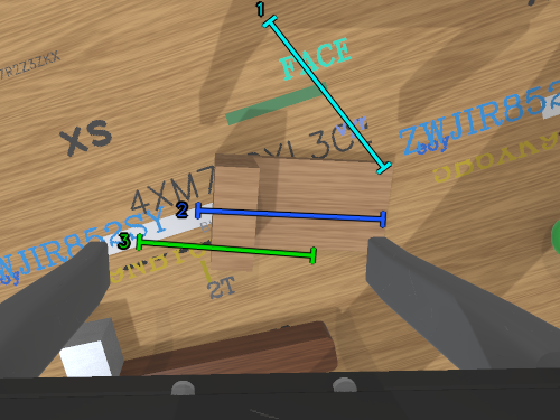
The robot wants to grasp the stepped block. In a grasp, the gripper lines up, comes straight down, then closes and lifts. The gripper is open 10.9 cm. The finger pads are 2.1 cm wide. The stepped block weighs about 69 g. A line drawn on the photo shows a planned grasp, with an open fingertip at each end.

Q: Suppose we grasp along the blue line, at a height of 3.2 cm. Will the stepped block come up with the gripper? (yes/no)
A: yes
